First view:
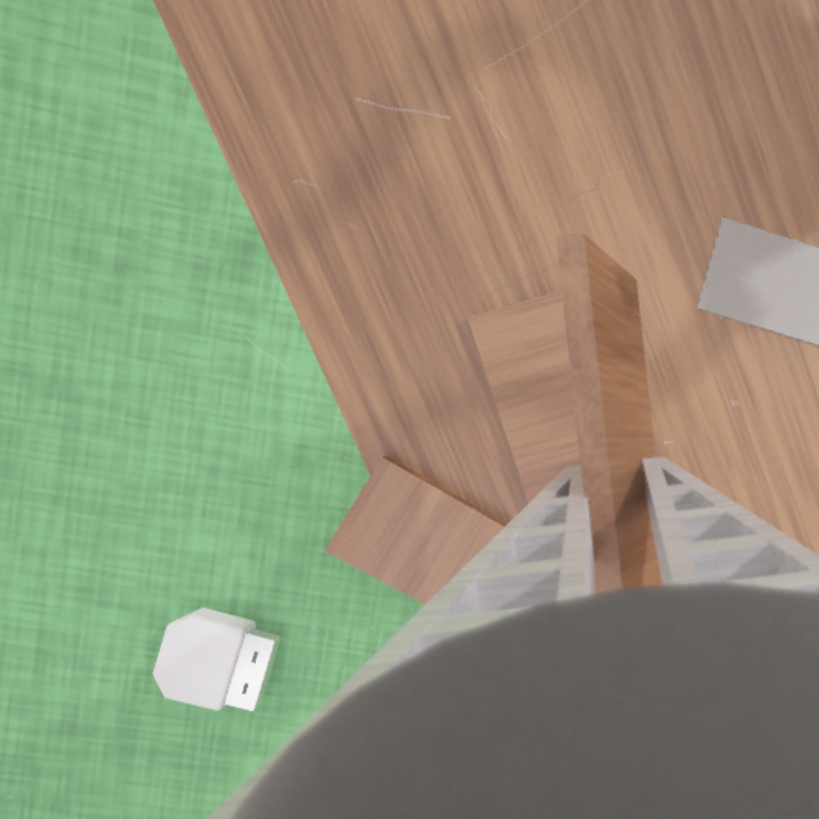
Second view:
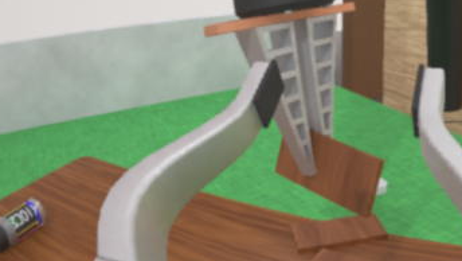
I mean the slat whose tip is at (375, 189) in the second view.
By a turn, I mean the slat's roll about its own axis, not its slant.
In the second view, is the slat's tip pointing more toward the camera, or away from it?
toward
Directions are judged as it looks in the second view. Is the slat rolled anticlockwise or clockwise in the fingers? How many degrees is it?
clockwise, 17 degrees
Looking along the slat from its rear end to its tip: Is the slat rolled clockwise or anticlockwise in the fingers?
anticlockwise
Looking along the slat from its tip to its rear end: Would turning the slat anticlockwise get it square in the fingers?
yes
